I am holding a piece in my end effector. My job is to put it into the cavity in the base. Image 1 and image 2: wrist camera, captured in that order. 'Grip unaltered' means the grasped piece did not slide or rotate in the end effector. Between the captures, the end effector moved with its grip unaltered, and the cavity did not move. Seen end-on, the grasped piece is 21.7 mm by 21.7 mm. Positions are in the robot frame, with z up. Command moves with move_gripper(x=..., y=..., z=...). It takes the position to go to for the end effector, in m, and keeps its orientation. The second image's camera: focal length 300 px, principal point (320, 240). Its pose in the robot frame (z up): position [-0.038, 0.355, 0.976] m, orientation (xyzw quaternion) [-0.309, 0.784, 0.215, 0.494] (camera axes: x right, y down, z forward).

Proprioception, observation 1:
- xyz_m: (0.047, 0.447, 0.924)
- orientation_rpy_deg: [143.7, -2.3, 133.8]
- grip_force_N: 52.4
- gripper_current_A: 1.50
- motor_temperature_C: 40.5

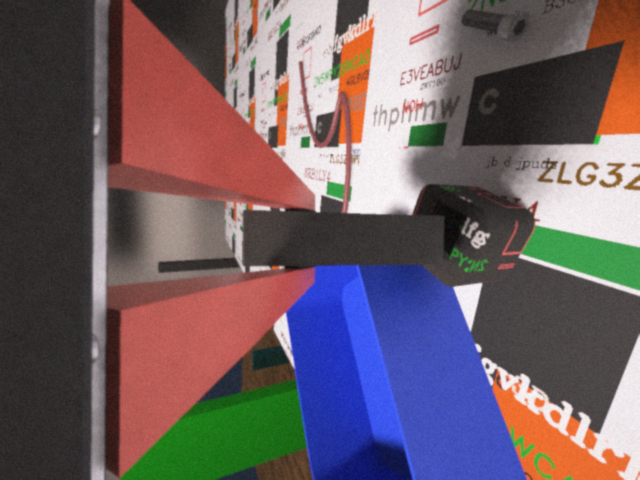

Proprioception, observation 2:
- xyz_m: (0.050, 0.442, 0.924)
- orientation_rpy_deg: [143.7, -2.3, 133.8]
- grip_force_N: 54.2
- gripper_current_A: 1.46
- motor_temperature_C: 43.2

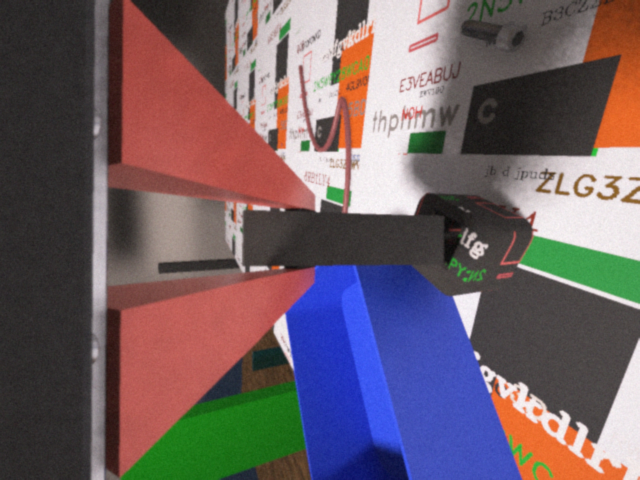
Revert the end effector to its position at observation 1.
move_gripper(x=0.047, y=0.447, z=0.924)
